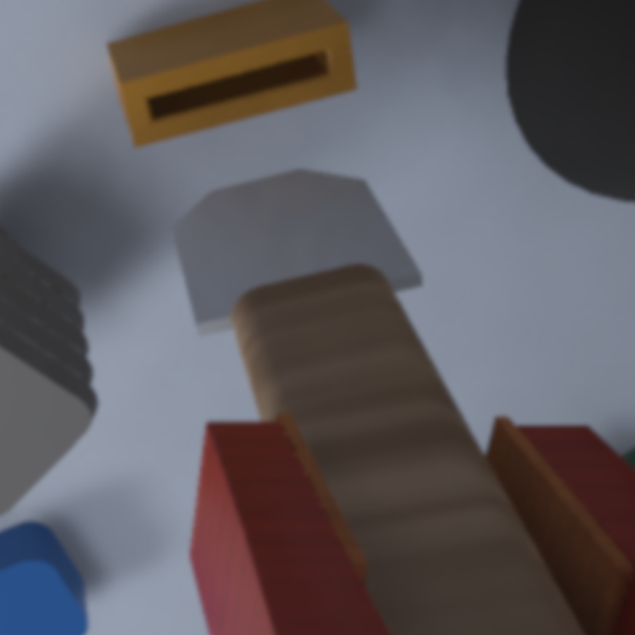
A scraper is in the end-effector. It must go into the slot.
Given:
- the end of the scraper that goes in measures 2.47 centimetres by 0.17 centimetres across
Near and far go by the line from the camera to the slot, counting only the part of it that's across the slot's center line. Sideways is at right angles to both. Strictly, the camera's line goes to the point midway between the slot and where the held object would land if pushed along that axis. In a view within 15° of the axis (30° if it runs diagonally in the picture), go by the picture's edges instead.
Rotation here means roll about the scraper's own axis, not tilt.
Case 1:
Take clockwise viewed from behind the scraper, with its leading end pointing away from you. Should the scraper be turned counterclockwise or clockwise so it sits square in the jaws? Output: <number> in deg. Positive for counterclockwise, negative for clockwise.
-18

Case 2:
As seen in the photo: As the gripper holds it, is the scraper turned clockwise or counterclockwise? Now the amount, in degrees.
counterclockwise, 18 deg

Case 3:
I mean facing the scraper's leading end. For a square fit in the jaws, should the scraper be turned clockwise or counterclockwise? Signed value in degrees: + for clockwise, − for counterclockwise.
-18

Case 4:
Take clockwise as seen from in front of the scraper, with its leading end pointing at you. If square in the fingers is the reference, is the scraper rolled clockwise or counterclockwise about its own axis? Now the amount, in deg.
clockwise, 18 deg
